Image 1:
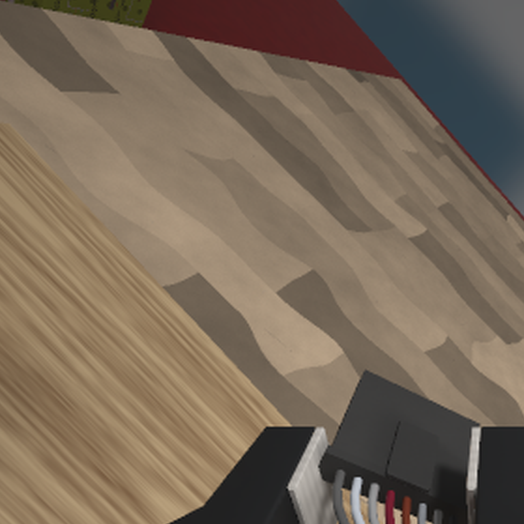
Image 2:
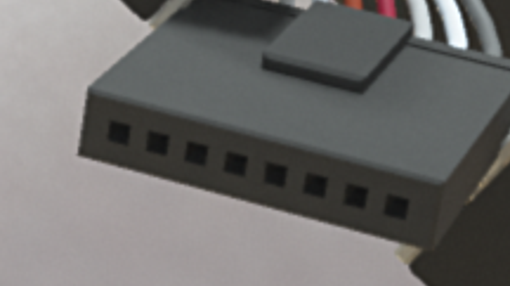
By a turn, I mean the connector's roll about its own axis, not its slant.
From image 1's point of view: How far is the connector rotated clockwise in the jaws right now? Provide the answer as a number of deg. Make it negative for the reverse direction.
+30.7
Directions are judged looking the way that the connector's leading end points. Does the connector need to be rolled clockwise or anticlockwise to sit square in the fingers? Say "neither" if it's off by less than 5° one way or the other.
anticlockwise
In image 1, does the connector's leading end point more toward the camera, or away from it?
away
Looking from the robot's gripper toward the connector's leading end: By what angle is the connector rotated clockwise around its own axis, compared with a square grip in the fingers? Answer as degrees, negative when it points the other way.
+30.7
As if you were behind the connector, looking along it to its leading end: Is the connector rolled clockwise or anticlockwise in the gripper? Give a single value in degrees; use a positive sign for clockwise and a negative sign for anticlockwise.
+30.7
